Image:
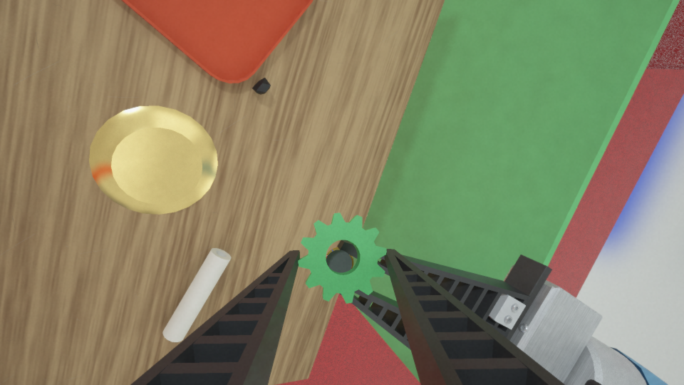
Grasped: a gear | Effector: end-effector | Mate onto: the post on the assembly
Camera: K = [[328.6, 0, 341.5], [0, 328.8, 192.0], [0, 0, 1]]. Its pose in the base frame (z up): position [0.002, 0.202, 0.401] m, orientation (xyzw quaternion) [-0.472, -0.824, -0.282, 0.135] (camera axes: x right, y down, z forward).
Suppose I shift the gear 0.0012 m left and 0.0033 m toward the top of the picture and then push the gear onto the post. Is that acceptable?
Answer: No. That move goes the wrong way. Tilt the gear's tail end 5.1° left and 3.1° toward the top of the picture, pivoting on its leading end. Shift the gear 0.0012 m left and 0.0033 m toward the bottom of the picture. Then slide it straight on.
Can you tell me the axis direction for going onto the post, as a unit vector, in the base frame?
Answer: [0.20, 0.66, -0.73]
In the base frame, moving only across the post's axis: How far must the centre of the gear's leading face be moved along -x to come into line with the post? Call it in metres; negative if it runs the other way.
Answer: -0.0034
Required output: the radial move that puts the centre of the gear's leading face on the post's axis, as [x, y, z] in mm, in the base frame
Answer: [3.4, 0.1, 1.0]
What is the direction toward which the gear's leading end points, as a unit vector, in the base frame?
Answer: [0.20, 0.58, -0.79]
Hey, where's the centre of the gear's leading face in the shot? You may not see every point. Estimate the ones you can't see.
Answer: [341, 256]
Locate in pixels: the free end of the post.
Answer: [338, 263]
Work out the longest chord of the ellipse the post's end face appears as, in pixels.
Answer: 27 px
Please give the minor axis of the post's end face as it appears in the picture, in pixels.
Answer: 27 px
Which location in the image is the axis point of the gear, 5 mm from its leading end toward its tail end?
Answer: [342, 256]
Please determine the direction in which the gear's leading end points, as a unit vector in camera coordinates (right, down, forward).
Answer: [-0.09, 0.13, 0.99]
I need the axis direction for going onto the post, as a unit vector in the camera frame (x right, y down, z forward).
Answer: [0.00, 0.19, 0.98]
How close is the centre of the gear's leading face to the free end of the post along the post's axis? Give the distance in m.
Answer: Unclear from nearly end-on: about 0.0000 to 0.0080 m. A look from the side would settle it.
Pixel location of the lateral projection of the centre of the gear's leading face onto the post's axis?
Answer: [338, 263]
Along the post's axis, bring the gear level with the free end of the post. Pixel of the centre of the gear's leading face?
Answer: [341, 256]
